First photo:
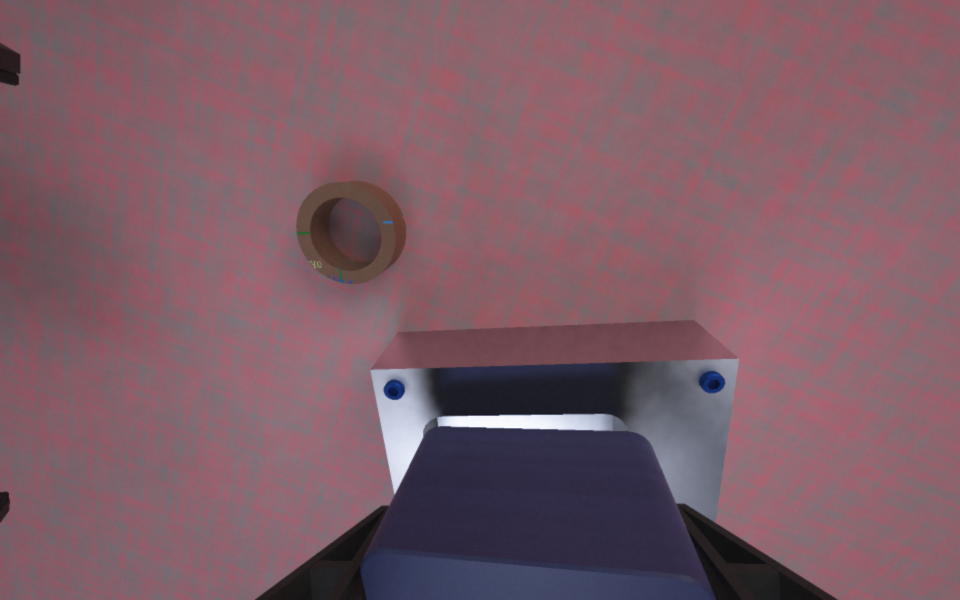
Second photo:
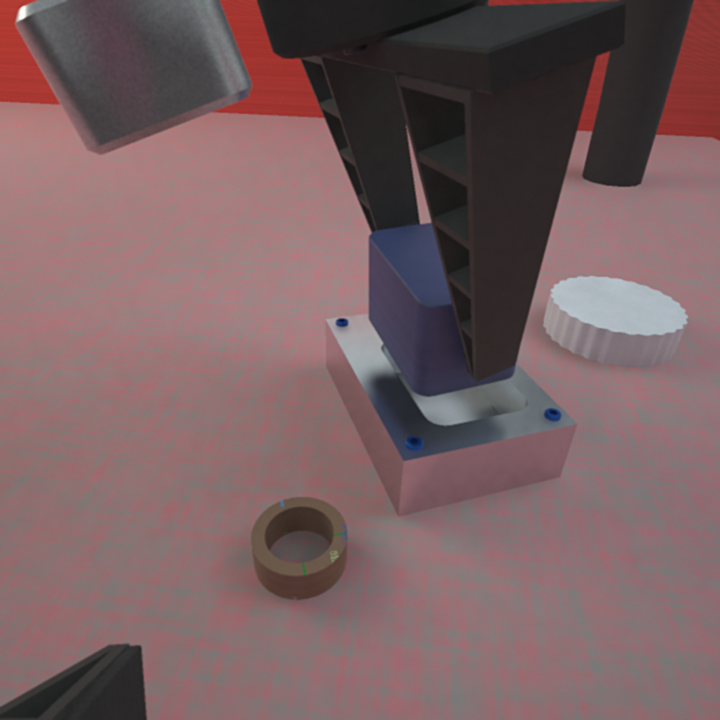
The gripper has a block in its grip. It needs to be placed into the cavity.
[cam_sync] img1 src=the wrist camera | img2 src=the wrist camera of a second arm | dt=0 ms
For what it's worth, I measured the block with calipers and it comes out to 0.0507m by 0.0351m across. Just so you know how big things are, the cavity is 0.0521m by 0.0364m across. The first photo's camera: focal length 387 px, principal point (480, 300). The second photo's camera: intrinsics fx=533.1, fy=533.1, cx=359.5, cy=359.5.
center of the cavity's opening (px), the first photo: (524, 473)
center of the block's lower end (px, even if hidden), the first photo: (534, 494)
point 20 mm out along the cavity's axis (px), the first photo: (526, 542)
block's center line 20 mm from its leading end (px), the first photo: (531, 576)
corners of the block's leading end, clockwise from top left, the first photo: (421, 425), (651, 432), (645, 561), (437, 544)
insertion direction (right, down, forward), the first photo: [0.09, -0.32, 0.94]
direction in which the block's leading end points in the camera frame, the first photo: [0.16, -0.27, 0.95]
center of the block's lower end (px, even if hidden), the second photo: (436, 342)
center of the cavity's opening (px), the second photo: (449, 372)
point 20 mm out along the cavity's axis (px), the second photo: (456, 323)
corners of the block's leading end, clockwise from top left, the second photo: (366, 313), (450, 298), (518, 376), (418, 399)
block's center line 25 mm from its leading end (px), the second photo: (442, 278)
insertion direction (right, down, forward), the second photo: [-0.03, 0.84, 0.55]
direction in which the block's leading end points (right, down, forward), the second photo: [0.01, 0.79, 0.61]
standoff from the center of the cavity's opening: 12 mm
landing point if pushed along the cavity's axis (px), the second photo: (432, 371)
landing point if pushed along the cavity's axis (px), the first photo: (532, 457)
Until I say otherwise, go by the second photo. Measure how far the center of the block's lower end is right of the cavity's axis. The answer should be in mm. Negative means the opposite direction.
-6
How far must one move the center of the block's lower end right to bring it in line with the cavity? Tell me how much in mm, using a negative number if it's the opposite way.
6
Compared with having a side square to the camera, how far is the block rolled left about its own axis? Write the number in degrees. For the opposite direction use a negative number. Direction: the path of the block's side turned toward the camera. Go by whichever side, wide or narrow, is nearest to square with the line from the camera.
-27.6
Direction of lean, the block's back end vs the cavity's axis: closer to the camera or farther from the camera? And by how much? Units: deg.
closer, 4.9 degrees
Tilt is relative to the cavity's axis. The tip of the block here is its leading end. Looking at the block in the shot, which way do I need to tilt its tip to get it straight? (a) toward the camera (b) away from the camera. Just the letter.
a
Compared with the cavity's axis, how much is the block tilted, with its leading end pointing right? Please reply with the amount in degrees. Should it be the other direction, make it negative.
1.0
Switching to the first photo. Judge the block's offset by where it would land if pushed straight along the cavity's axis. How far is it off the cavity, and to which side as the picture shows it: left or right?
2 mm to the right
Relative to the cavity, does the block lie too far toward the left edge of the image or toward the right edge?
It lies too far toward the right edge.
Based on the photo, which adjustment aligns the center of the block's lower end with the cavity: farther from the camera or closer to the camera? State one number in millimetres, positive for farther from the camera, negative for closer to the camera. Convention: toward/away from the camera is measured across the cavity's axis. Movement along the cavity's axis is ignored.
5
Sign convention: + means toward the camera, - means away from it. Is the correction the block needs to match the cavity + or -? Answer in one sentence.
The correction is -.
